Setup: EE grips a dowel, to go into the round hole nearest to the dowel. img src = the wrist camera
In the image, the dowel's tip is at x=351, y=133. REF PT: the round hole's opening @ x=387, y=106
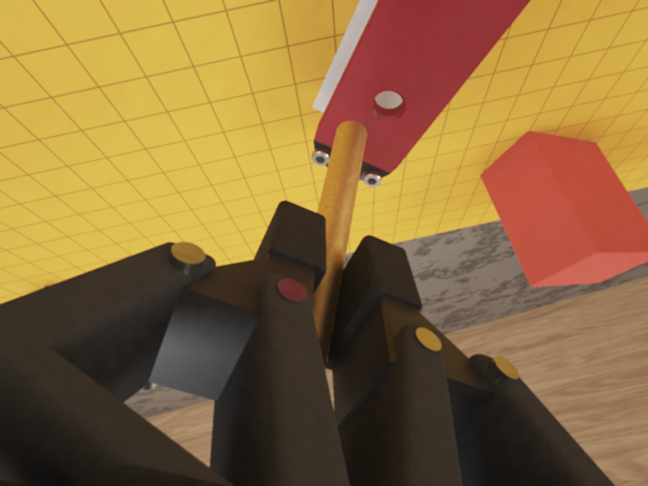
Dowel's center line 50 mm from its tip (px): x=320, y=281
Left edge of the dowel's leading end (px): x=336, y=131
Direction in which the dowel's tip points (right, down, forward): [0.18, -0.81, 0.56]
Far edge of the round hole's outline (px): x=385, y=118
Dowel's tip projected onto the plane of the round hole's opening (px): x=358, y=101
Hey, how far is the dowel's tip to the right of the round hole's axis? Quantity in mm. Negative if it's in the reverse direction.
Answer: -9.3
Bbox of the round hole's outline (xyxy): [373, 93, 402, 118]
